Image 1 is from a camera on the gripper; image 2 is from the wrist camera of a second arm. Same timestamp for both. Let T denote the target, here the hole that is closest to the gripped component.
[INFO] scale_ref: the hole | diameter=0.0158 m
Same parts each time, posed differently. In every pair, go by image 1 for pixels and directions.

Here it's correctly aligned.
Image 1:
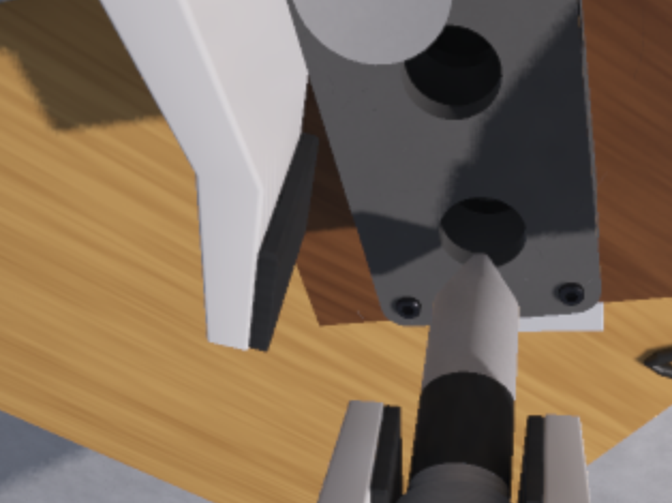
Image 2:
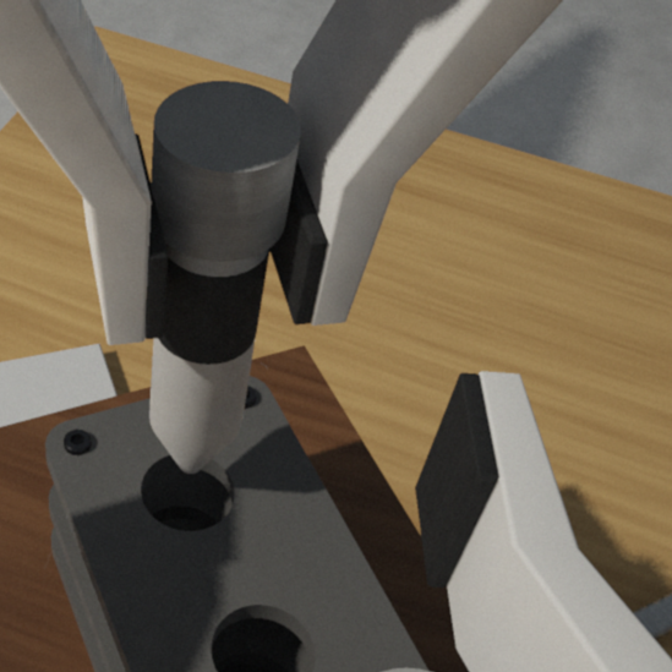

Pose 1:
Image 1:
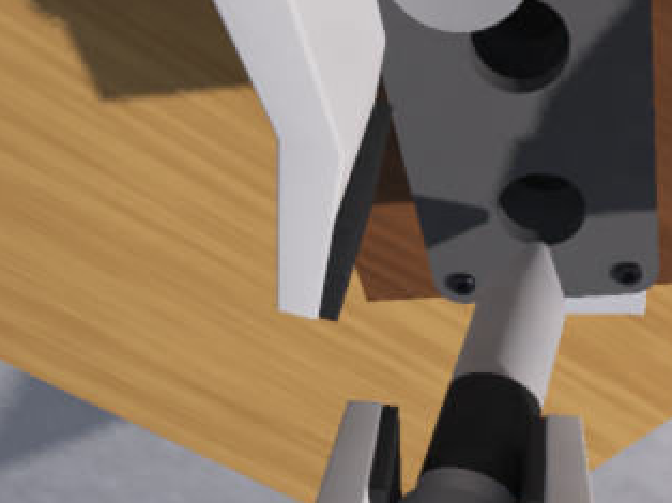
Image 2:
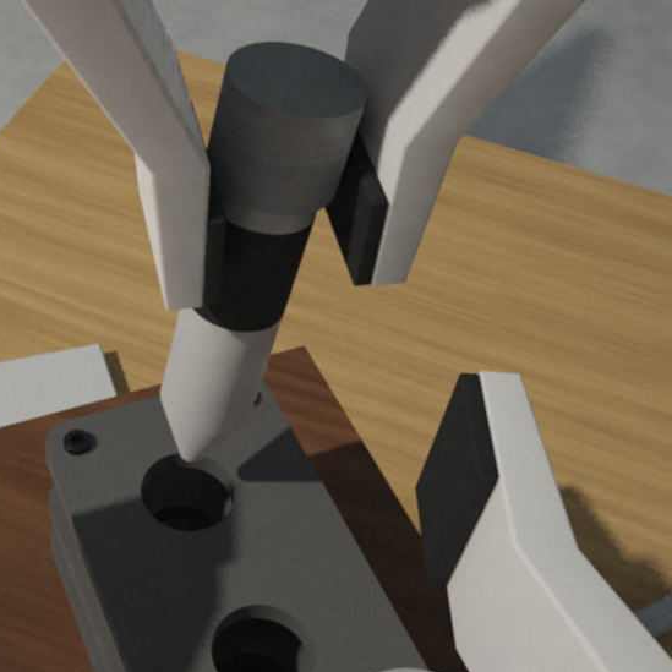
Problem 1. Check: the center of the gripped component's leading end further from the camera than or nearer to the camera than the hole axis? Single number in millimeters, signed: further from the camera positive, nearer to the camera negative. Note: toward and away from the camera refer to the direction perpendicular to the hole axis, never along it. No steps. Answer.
0

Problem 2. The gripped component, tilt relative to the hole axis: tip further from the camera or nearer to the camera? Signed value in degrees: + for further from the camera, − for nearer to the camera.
-4

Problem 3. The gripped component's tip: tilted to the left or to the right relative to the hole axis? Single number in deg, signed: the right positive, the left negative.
8

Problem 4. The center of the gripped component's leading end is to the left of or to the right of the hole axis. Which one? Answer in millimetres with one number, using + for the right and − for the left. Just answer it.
0

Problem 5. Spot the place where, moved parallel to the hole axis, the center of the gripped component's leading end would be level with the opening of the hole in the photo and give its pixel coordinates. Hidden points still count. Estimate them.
[541, 211]

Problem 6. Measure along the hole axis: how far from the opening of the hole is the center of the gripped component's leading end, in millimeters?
11 mm

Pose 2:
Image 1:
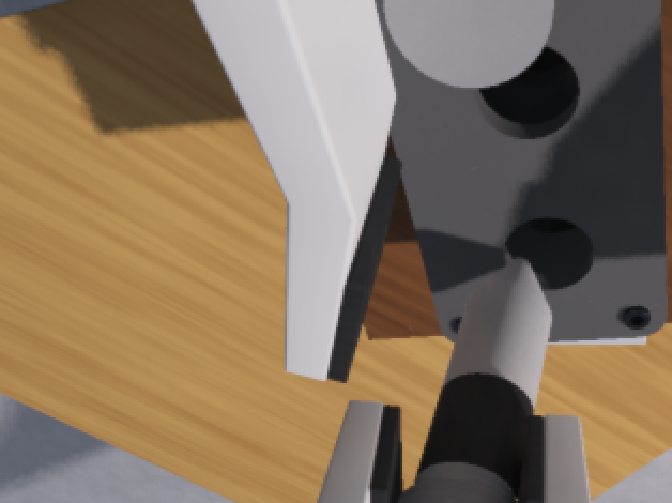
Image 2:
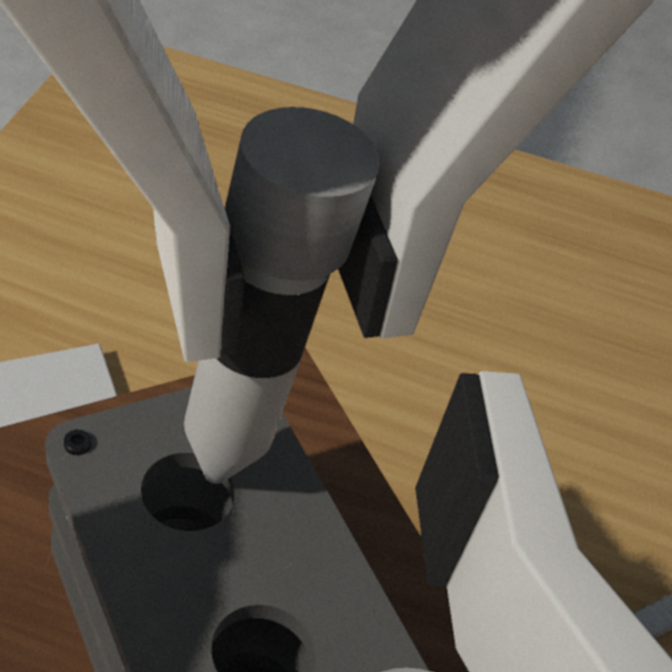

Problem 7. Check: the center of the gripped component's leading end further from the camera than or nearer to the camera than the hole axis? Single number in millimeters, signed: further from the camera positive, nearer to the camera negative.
1

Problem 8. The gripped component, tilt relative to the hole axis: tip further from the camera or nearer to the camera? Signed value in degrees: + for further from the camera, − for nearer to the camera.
0

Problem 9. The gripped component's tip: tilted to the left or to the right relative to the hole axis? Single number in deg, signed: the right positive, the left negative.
5

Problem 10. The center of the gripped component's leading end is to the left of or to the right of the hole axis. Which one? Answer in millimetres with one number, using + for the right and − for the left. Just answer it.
-5

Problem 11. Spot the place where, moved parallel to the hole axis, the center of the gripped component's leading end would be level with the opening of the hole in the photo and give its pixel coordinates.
[521, 256]

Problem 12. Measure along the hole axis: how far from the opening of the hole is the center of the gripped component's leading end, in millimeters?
3 mm

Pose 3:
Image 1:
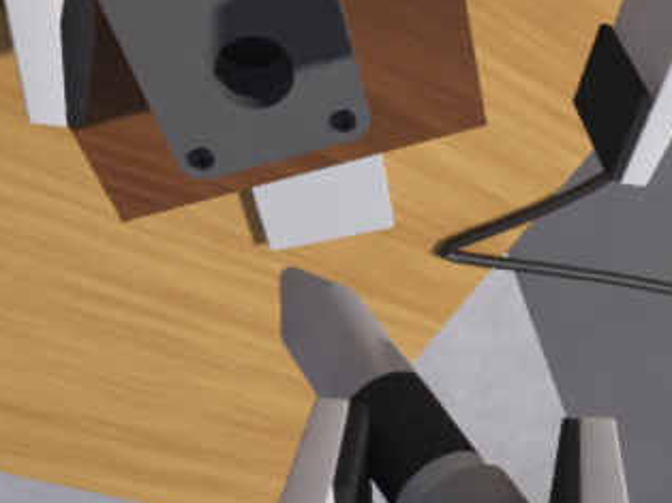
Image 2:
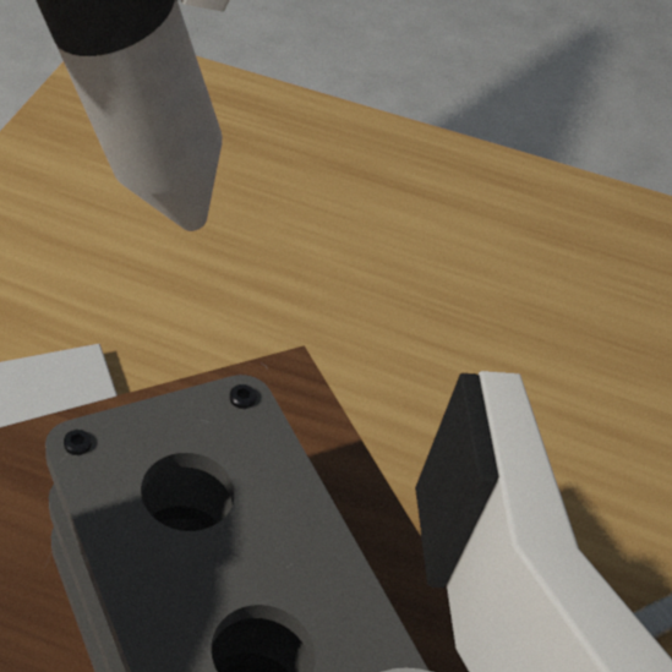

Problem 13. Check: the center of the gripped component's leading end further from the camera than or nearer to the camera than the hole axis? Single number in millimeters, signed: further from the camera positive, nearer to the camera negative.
5

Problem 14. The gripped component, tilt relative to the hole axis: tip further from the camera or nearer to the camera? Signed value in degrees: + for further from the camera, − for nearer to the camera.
0

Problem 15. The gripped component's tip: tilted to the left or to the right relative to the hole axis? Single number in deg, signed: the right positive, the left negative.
-19

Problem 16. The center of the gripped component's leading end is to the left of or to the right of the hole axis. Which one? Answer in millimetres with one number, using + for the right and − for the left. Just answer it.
2

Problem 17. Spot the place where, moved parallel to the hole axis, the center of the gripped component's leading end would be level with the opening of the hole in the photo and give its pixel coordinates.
[266, 96]

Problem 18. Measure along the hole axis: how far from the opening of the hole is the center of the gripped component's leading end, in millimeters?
56 mm
